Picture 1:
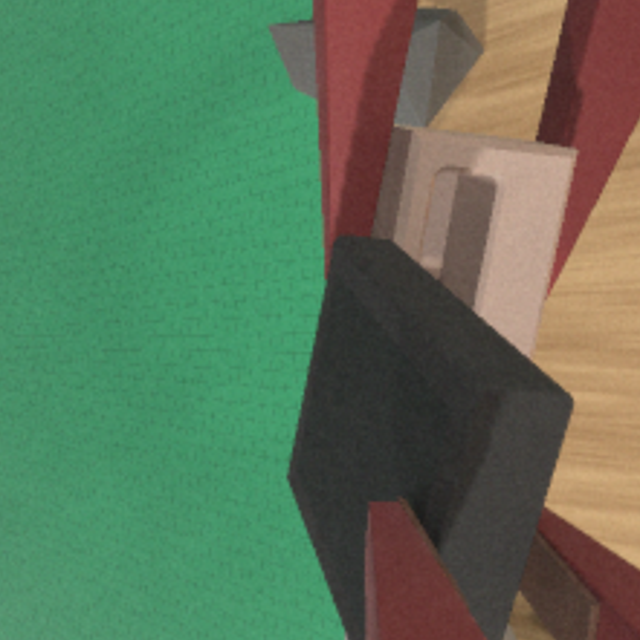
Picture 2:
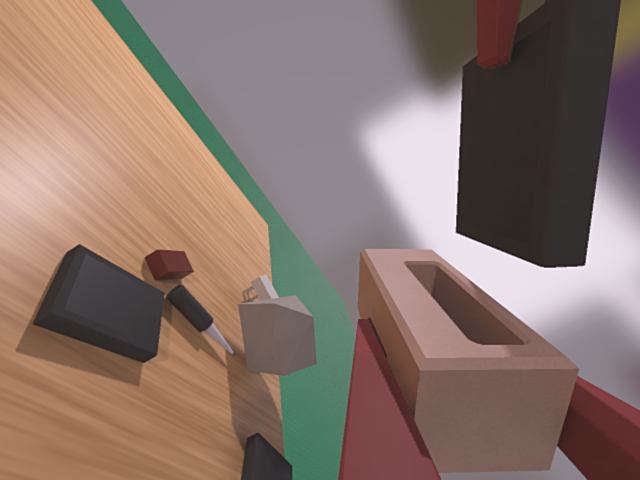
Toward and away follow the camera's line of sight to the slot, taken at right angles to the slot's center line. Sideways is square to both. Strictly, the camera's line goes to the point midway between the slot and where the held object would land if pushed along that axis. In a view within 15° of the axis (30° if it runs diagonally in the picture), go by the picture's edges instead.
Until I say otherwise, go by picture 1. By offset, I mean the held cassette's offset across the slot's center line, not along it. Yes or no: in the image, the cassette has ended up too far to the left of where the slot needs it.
Yes
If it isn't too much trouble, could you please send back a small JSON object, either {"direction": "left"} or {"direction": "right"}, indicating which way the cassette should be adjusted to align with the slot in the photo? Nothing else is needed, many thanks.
{"direction": "right"}
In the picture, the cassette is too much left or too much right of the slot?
Too much left
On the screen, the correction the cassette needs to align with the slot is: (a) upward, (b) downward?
(a) upward
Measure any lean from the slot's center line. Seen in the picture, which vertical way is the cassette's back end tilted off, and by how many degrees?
Down, 4.8°
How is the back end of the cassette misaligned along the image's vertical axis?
Tilted down
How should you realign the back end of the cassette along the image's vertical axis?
Tilt it up
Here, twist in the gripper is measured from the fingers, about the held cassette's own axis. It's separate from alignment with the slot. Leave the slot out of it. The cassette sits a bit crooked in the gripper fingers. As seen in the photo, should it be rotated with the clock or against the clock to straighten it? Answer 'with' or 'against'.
against
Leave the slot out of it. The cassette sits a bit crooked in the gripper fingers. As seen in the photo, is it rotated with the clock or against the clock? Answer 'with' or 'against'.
with
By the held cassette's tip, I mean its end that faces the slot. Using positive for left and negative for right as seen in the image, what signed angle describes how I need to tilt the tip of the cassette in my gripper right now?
-2.6°
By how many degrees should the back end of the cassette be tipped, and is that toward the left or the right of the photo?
2.6°, toward the left.
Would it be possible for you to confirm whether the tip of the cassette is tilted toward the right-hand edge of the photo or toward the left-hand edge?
It is tilted toward the left-hand edge.
